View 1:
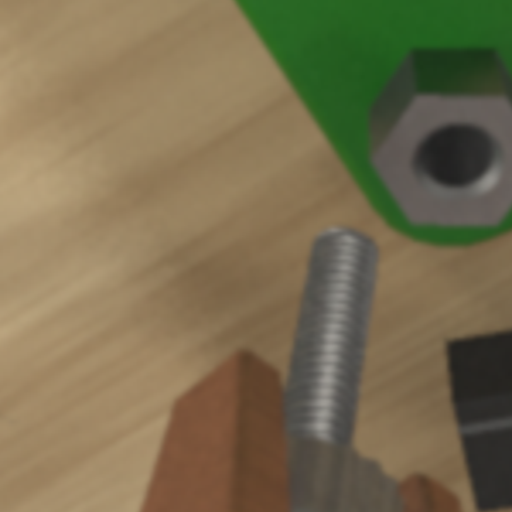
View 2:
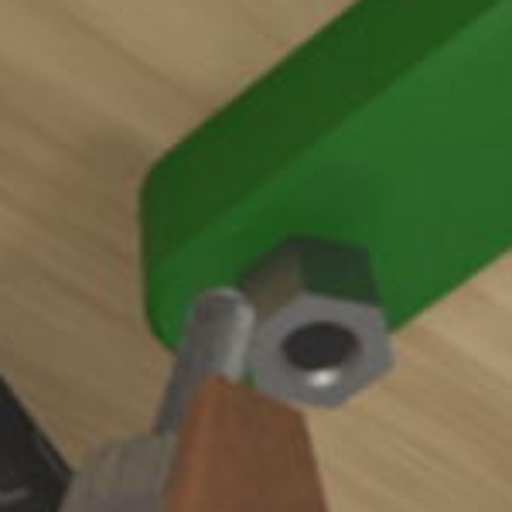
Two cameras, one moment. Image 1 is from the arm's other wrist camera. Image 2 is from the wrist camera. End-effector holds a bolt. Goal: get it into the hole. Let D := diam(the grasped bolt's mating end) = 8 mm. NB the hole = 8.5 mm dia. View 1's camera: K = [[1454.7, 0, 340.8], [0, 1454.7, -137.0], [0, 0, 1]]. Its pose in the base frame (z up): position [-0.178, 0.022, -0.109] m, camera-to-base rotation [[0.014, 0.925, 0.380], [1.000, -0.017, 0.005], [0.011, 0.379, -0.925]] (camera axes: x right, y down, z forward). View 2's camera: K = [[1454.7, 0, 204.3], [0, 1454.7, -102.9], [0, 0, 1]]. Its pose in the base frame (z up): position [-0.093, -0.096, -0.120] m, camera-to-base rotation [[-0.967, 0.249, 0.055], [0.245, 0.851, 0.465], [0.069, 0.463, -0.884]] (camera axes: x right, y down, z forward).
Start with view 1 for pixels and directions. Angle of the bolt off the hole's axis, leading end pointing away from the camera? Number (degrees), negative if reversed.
-13

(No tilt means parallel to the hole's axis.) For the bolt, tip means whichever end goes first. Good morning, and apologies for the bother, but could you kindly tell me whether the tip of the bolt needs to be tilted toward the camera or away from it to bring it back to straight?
Away

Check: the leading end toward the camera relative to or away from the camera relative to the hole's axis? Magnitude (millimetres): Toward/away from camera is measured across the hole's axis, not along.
8.0 mm away

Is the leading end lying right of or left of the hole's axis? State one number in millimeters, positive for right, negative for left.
-13.5

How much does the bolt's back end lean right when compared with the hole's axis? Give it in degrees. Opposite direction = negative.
-9

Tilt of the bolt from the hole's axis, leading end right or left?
Right

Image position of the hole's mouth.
(457, 161)

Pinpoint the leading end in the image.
(345, 248)

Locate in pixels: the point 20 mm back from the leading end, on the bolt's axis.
(320, 404)

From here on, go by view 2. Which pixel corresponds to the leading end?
(224, 315)

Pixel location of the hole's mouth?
(319, 353)

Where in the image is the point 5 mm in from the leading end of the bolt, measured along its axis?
(216, 343)

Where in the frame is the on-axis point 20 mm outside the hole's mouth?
(344, 489)

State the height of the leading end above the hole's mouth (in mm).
3.5

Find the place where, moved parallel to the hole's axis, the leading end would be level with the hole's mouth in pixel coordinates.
(222, 293)

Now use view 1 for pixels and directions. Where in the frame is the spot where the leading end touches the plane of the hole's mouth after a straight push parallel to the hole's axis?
(345, 229)

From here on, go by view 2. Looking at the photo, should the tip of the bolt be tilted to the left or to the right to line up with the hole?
To the left.

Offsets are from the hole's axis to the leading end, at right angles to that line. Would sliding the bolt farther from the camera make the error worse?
No

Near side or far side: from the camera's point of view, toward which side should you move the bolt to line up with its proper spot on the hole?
Far side
